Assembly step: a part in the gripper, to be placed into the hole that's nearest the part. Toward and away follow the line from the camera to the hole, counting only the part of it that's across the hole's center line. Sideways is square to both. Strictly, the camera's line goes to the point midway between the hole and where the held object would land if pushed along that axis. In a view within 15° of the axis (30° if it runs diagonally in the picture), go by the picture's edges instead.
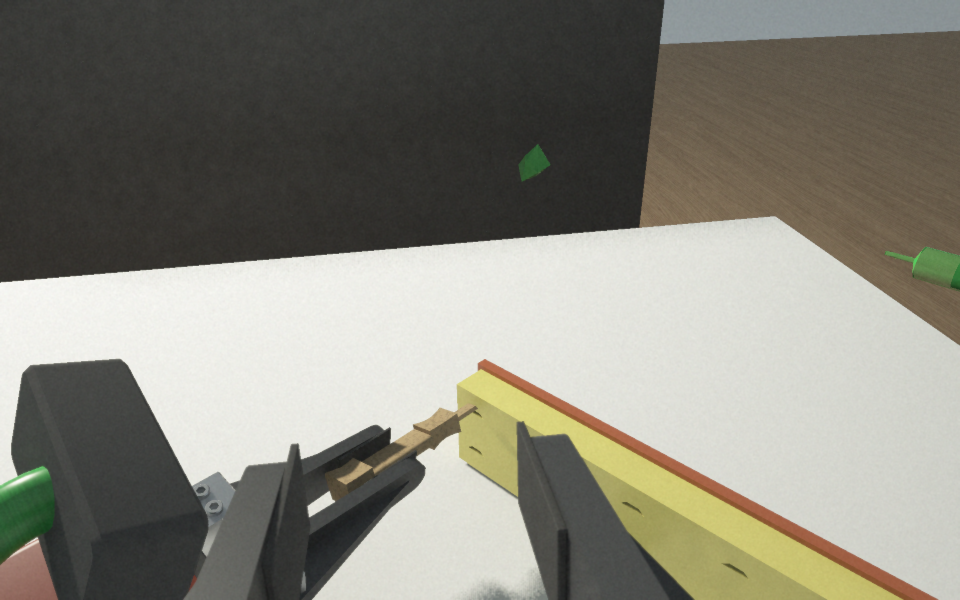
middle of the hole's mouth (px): [475, 412]
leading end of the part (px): [472, 405]
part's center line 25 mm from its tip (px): [425, 435]
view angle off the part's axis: 56 degrees
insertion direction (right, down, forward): [0.69, -0.37, 0.62]
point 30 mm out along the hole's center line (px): [420, 449]
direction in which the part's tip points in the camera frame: [0.69, -0.37, 0.62]
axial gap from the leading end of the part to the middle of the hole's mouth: 1.2 mm
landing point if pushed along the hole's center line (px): [474, 404]
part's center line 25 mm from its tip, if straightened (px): [425, 435]
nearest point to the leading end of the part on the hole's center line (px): [473, 414]
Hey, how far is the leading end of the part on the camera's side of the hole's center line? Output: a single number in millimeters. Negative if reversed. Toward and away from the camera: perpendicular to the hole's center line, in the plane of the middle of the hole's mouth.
2.7
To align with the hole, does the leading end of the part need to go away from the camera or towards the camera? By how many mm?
2.7 mm away
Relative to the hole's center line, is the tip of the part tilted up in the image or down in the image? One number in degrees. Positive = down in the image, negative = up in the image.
0
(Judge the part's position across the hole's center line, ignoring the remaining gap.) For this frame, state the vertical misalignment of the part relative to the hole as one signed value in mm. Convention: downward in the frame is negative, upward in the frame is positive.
+3.2 mm
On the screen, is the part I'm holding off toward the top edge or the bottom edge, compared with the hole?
top
